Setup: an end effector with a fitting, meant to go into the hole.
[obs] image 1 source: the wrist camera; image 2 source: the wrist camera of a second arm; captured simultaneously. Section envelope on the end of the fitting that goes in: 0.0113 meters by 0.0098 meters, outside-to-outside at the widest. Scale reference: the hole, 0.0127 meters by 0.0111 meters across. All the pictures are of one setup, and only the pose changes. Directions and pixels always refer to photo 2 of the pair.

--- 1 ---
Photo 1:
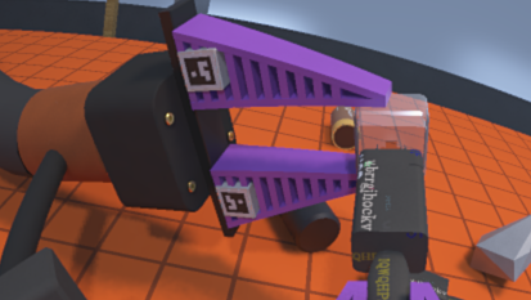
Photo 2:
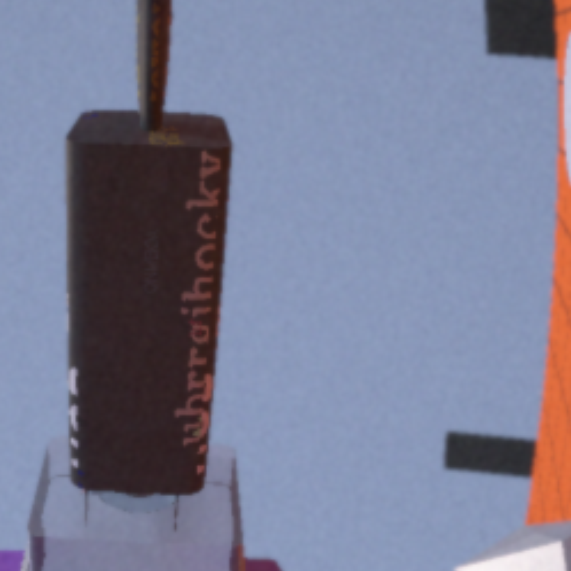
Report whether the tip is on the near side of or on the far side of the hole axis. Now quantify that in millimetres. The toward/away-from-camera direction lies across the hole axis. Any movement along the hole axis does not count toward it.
0.0 mm
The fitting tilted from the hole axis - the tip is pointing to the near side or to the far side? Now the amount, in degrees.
0°
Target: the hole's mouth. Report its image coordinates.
(138, 486)

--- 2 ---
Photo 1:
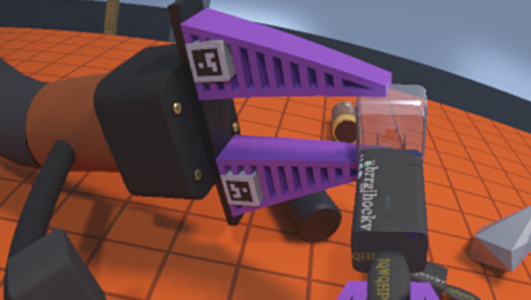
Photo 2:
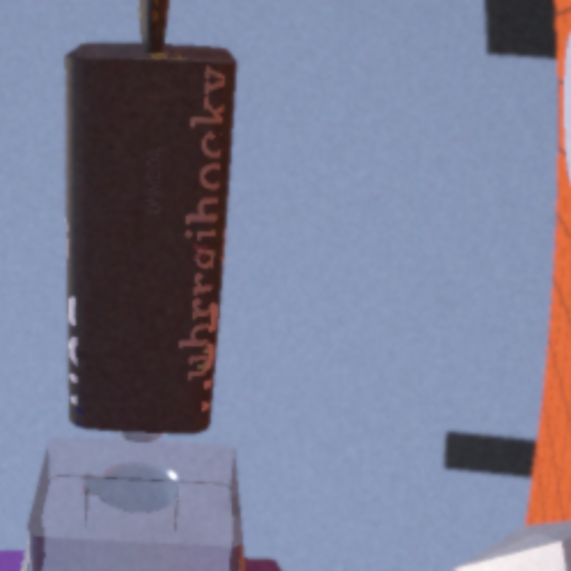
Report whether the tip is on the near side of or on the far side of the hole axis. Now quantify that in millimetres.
0.0 mm
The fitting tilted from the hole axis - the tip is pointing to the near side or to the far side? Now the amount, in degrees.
0°
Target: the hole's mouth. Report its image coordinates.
(138, 486)

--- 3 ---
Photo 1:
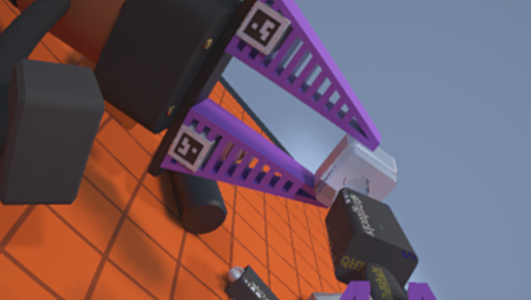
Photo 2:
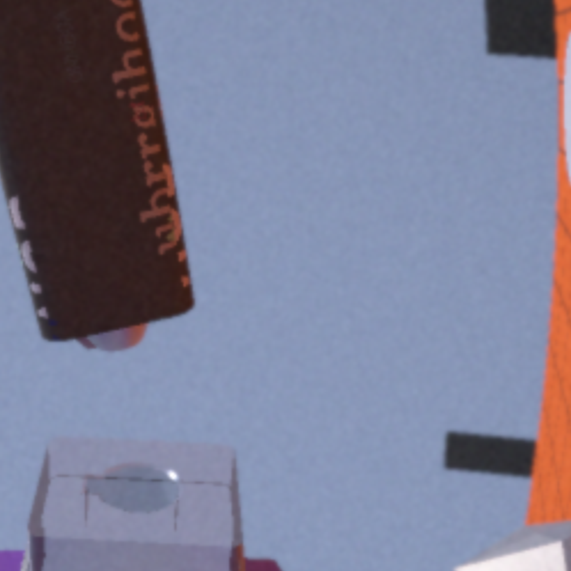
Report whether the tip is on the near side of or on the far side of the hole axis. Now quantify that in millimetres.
Near side, 3.0 mm
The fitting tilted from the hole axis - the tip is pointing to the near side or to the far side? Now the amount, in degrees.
Far side, 1°
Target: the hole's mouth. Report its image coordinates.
(138, 486)

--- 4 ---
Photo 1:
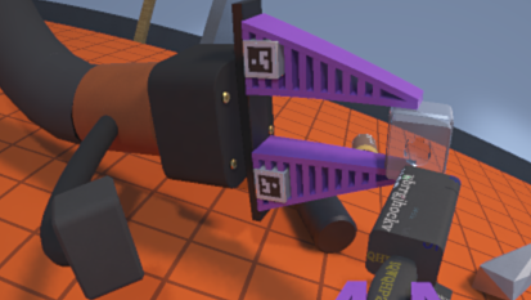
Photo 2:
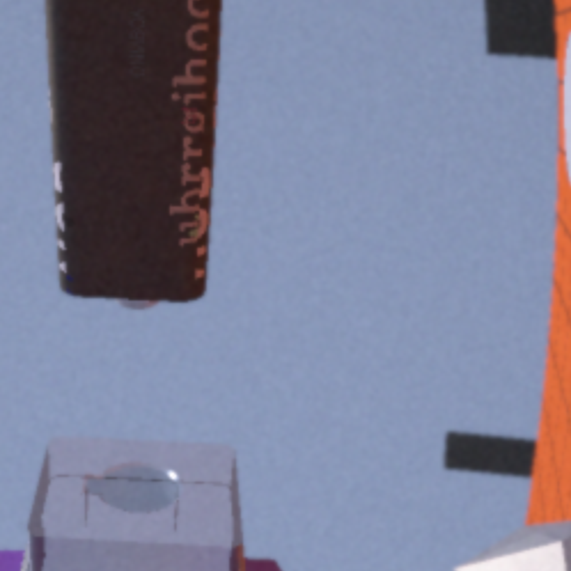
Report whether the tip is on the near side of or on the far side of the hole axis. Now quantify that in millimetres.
Far side, 5.6 mm
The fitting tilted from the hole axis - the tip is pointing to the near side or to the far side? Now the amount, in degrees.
Far side, 10°
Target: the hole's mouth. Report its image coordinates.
(138, 486)

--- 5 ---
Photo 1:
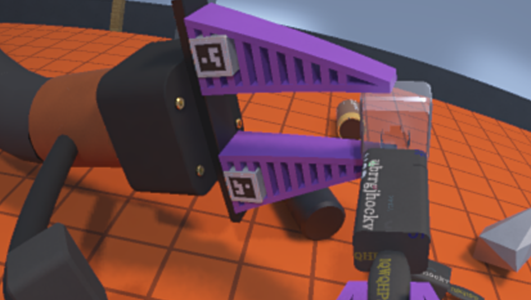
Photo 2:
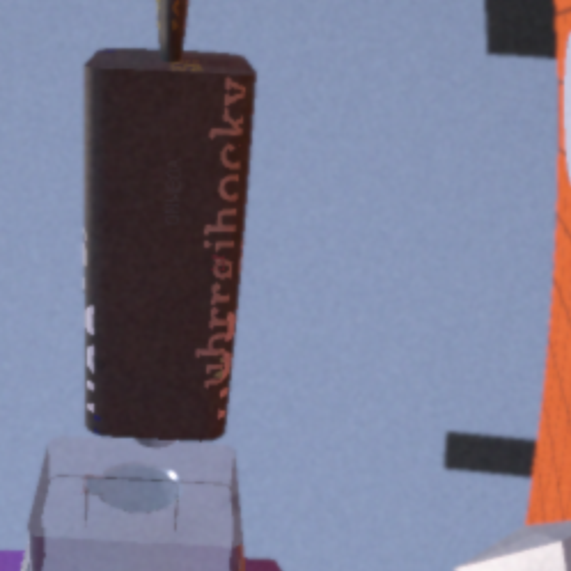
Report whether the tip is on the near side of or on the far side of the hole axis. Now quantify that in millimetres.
Far side, 0.3 mm
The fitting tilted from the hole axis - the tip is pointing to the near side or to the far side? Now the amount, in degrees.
Far side, 1°
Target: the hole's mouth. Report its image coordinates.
(138, 486)
